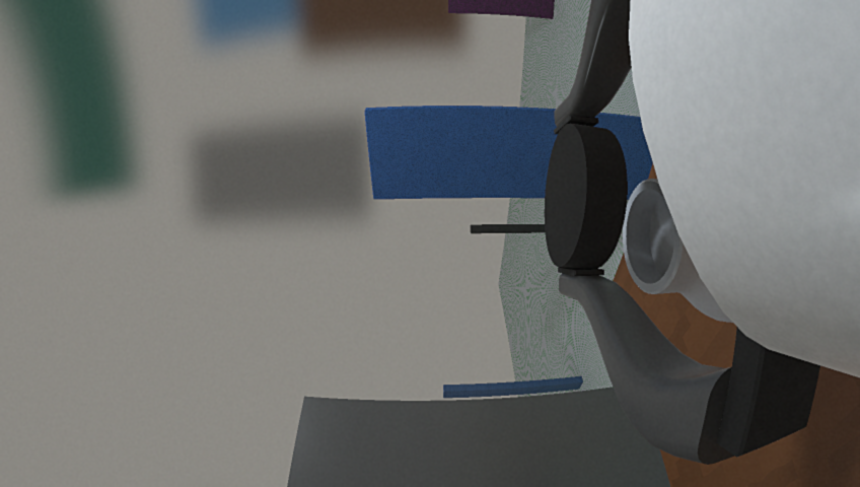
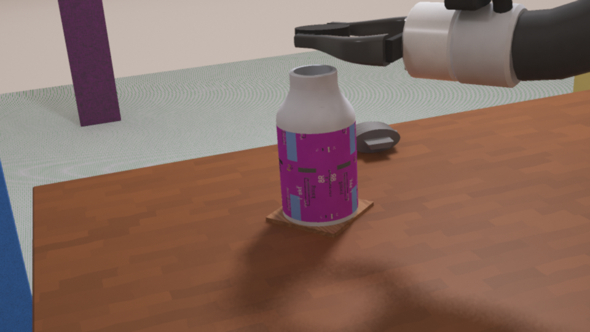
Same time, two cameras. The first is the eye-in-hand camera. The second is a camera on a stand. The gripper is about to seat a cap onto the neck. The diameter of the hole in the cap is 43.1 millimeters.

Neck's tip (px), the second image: [313, 70]
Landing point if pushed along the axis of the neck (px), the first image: [651, 200]
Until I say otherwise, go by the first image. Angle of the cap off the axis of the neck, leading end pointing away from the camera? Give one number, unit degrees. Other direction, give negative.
-2.8
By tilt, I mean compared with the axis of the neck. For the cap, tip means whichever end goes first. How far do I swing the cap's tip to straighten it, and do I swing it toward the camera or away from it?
2.8°, away from the camera
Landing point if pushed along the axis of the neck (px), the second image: [323, 67]
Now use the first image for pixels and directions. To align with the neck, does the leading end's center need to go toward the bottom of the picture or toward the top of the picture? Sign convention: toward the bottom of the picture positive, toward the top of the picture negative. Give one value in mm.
13.0
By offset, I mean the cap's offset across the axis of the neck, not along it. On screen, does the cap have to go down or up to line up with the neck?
Down
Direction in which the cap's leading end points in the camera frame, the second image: [0.05, 0.96, 0.29]
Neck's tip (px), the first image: [647, 236]
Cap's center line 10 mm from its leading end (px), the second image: [322, 30]
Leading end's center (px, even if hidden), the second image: [322, 41]
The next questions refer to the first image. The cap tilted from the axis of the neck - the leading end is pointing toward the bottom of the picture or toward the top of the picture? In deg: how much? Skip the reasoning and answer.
4.4° down
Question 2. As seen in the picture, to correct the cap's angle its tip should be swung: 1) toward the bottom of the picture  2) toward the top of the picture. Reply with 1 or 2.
2
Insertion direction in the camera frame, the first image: [1.00, -0.01, 0.00]
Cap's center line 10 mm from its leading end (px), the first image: [569, 195]
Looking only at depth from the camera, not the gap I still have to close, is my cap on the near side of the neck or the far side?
It's on the near side.
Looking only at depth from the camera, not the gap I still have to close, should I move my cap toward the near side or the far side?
Toward the far side.
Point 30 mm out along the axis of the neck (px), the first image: [574, 237]
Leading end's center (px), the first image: [597, 198]
